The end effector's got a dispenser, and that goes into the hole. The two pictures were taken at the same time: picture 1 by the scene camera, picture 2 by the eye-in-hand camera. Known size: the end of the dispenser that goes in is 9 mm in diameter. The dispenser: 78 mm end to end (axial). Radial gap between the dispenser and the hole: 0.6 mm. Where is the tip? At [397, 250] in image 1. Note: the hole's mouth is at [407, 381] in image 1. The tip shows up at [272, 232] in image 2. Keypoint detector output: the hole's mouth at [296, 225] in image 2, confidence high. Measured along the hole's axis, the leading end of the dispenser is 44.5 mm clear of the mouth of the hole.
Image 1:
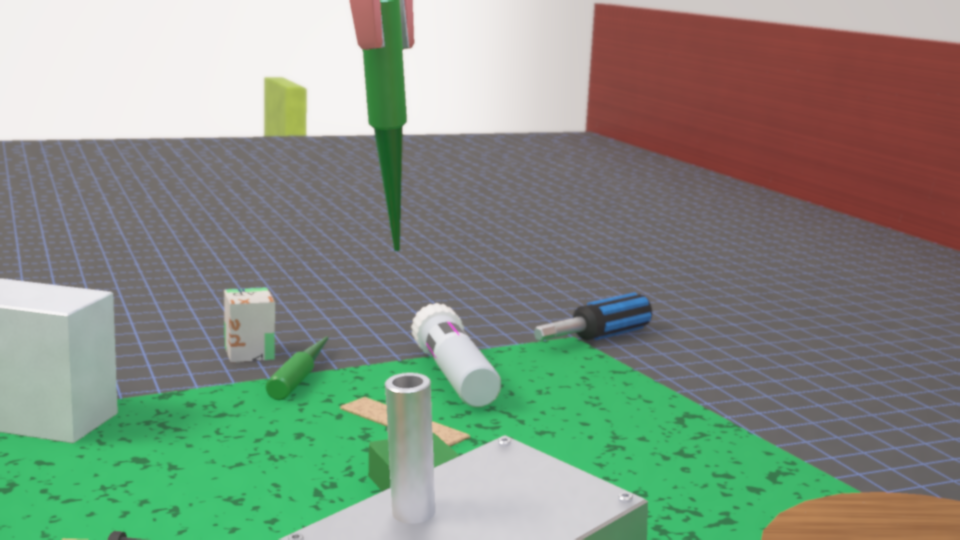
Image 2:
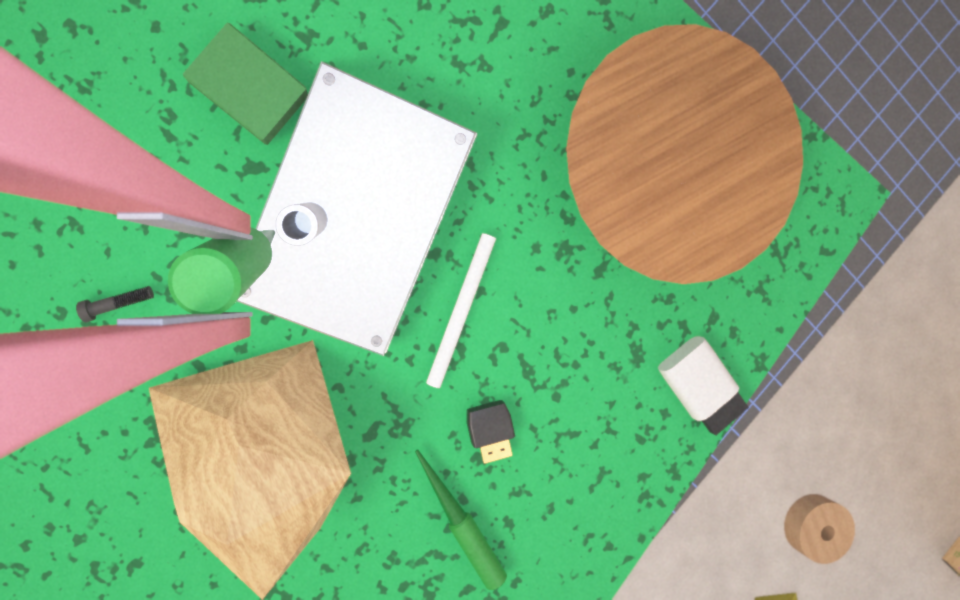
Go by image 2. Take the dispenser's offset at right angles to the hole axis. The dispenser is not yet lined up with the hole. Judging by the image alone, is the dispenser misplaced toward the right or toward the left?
Toward the left

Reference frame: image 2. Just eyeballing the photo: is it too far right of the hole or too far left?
It's too far left.

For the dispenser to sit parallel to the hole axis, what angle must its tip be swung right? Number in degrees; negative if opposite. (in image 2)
0

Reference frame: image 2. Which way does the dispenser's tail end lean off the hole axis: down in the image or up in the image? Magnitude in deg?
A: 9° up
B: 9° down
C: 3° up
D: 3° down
D

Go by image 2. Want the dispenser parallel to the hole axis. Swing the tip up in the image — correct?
no
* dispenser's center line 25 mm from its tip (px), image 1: [391, 173]
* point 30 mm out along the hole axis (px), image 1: [403, 294]
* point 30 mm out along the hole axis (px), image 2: [285, 230]
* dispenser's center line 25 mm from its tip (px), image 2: [257, 243]
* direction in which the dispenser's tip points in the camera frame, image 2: [-0.16, -0.20, 0.97]
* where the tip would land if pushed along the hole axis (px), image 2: [291, 224]
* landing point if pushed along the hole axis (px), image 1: [403, 380]

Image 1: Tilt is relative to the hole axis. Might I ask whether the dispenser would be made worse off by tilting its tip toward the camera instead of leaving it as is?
No
